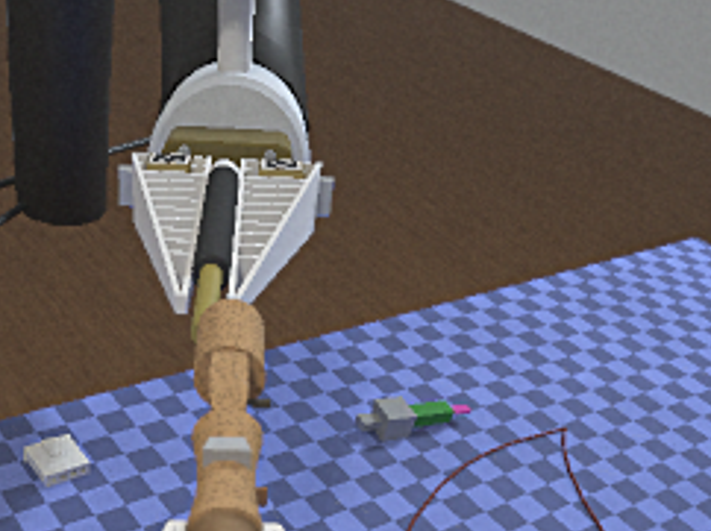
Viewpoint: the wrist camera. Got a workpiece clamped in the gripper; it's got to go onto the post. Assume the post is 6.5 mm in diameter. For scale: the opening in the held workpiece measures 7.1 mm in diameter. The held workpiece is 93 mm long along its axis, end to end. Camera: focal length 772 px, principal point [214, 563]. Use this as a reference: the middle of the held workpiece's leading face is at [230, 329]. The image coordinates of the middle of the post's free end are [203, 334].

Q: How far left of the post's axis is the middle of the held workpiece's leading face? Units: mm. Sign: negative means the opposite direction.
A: -7
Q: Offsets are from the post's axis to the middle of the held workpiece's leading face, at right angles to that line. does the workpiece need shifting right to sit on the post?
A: no
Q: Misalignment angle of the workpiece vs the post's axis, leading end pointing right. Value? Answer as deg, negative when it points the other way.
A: -1.4
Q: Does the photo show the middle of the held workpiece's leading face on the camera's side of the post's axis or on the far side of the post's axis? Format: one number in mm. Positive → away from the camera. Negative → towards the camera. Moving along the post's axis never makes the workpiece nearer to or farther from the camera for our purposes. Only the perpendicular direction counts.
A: -3
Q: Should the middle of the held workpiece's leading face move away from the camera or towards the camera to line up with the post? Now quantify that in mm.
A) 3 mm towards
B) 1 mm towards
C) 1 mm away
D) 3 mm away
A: D
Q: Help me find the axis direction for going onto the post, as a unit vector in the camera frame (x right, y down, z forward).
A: [0.05, -0.70, 0.71]
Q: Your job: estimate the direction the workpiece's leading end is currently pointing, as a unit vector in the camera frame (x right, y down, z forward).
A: [0.03, -0.70, 0.71]
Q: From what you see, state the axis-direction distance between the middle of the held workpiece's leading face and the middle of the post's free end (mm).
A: 2 mm
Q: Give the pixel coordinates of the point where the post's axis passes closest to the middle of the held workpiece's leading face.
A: [202, 337]
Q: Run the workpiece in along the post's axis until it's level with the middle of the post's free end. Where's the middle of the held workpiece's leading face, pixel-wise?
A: [231, 326]
